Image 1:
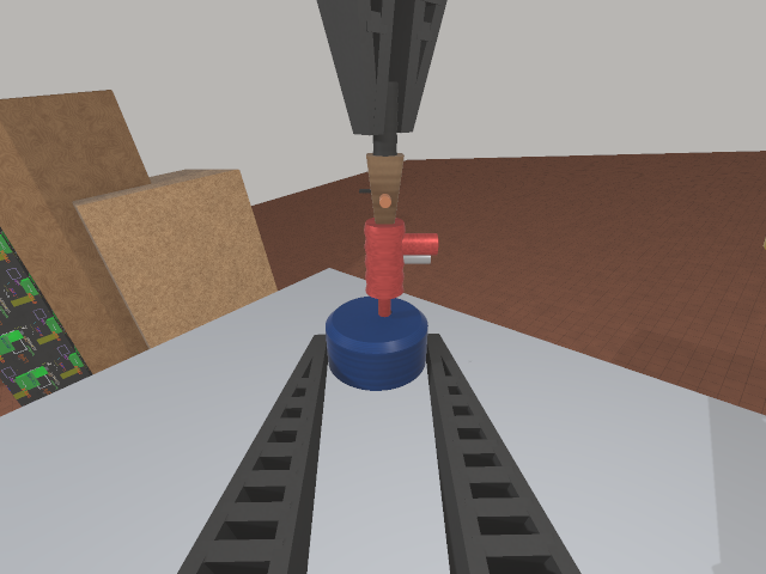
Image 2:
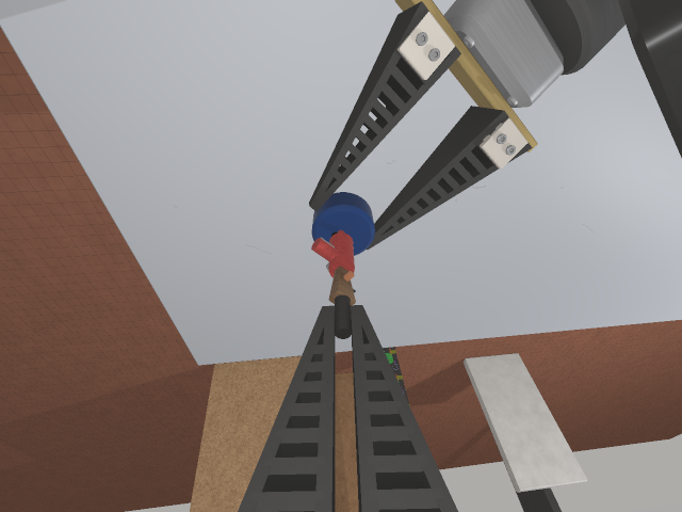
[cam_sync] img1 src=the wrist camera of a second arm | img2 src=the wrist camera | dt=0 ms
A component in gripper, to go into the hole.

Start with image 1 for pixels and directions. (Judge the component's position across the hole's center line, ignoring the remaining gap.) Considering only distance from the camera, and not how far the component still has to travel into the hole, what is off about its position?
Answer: It is too close to the camera

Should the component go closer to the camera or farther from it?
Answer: Farther
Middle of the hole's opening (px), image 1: [385, 312]
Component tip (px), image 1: [384, 314]
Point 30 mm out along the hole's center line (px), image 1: [385, 223]
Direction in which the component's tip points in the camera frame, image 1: [0.00, 0.89, 0.45]
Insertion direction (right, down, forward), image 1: [0.00, 0.89, 0.45]
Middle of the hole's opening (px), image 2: [335, 235]
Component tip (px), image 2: [340, 233]
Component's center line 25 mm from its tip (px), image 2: [341, 263]
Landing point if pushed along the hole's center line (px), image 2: [340, 231]
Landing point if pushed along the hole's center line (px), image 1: [384, 317]

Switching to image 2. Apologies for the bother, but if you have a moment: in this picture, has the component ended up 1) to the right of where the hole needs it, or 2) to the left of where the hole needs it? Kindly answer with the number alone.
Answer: 1
